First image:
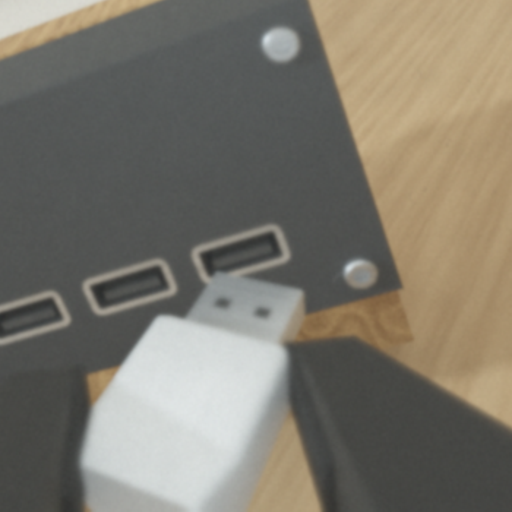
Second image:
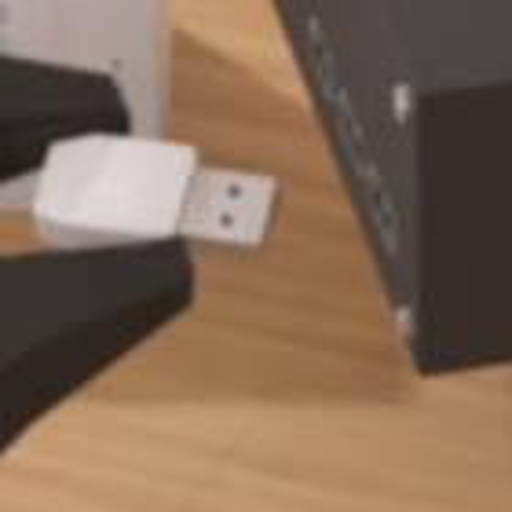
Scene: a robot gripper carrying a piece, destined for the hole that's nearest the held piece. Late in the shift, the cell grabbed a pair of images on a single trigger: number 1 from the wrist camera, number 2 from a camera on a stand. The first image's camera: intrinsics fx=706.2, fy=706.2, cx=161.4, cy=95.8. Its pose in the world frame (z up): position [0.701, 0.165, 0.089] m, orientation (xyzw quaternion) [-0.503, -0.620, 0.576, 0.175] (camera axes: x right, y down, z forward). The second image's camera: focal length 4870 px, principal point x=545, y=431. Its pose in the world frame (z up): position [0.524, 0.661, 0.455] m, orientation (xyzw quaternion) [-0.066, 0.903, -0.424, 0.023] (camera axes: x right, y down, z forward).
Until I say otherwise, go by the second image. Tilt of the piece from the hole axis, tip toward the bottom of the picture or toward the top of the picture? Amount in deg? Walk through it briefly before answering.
Tip at x=270, y=220
30 mm back along its center line: x=64, y=193
If it were straight, that would be at x=62, y=252
The difference has a component of 58.2 px toward the top of the picture
At about 7.08 px/mm, that's 58.2 / 7.08 = 8.2 mm
Its back end leans asin(8.2 / 30) = 16° that way, so its tip points toward the bottom of the picture
Answer: down, 16 degrees
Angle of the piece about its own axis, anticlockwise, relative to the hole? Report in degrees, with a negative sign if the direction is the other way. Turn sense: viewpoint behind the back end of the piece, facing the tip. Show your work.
Across its tip, its midline runs from x=262, y=254 to x=279, y=187
Matched to the hole, that would run from x=261, y=245 to x=279, y=195
So it's rolled about 16° clockwise
Answer: -16
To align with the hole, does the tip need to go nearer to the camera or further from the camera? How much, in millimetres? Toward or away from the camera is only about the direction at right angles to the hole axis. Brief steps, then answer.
The second image: tip at x=270, y=220, hole at x=381, y=209
The first image: tip at x=260, y=293, hole at x=240, y=254
Let g be the gap along the axis, d the offset away from the second image's camera, and s the offset downward in the second image
s ≈ -0.7 mm
In the second image it looks 15.8 mm out along the axis: 0.98 g + 0.18 d = 15.8
In the first image it looks 5.1 mm out along the axis: 0.52 g + 0.69 d + 0.5 s = 5.1
Solving: g = 17.0 mm, d = -4.9 mm
Answer: further, 4.9 mm
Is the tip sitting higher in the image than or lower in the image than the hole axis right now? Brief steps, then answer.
Tip at x=270, y=220, hole at x=381, y=209
Gap along the axis ≈ 17.0 mm
Pushed straight in, it lands at x=387, y=203
Its miss has a component of 5.2 px toward the top of the picture
Scale that way ≈ 7.0 px/mm
Offset = 5.2 / 7.0 = 0.7 mm
Answer: higher
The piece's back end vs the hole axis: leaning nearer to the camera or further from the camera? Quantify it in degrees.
further, 19 degrees
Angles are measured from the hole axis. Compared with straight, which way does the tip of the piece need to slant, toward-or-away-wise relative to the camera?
Away from the camera
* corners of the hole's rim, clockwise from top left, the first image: x=196, y=252, x=274, y=229, x=284, y=256, x=208, y=279
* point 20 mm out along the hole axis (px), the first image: x=245, y=336
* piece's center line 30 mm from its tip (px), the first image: x=151, y=485
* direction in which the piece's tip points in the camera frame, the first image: [0.46, -0.40, 0.79]
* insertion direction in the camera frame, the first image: [0.08, -0.32, 0.94]
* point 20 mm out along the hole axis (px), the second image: x=245, y=229
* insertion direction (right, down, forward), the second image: [0.97, -0.16, 0.21]
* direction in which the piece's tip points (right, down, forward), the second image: [0.99, 0.13, -0.10]
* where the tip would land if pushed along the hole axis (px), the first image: x=253, y=229
